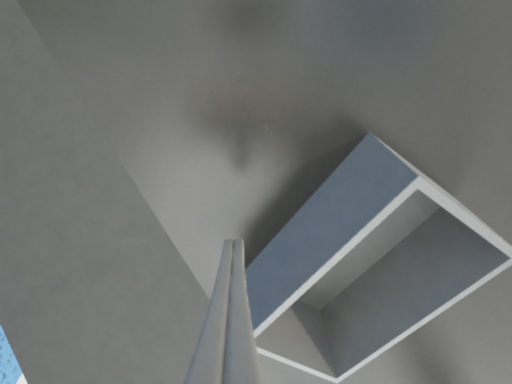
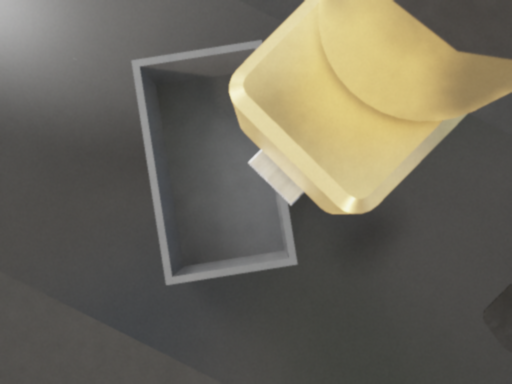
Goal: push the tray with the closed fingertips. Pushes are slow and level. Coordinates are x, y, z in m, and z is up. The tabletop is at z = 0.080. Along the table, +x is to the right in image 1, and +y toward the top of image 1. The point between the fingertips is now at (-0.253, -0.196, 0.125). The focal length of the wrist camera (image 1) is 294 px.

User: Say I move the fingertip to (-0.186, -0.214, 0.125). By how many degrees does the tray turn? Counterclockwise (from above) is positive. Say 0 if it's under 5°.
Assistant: -17
